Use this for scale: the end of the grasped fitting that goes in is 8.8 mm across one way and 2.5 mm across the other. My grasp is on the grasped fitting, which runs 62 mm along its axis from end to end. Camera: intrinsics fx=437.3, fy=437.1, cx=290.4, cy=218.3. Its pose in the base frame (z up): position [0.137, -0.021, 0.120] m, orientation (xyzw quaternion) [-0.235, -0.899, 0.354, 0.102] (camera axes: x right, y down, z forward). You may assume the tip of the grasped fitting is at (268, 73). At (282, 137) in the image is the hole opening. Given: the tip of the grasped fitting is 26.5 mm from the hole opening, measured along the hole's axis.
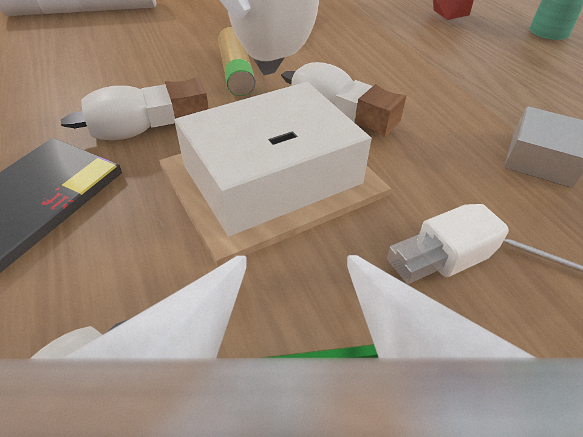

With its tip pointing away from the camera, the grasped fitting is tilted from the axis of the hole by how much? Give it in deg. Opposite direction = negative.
11.0
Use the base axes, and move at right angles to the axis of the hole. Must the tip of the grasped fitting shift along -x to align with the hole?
yes
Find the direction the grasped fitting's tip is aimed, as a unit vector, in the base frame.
[-0.03, -0.20, -0.98]
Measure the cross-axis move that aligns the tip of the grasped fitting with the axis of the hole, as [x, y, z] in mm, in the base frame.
[-5.4, -0.6, 0.0]
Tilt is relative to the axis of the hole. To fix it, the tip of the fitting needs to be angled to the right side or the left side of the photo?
It needs to be angled to the right side.
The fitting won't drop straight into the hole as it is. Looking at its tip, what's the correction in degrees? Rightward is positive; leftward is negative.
+3.9°
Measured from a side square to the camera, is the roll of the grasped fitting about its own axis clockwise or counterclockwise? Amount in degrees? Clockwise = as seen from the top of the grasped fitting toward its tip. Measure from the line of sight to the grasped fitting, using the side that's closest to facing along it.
28.4° counterclockwise
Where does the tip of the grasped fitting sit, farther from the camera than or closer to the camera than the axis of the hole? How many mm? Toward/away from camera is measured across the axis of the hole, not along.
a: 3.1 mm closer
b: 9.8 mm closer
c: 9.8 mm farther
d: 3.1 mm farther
a
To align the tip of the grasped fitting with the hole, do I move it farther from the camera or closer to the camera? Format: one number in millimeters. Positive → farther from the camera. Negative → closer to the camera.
3.1
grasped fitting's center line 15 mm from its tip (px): (271, 29)
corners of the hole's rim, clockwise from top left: (269, 139), (292, 131), (296, 136), (273, 144)
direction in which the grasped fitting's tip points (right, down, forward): [-0.09, 0.53, 0.84]
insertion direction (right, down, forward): [-0.02, 0.69, 0.73]
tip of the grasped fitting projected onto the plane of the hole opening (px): (270, 143)
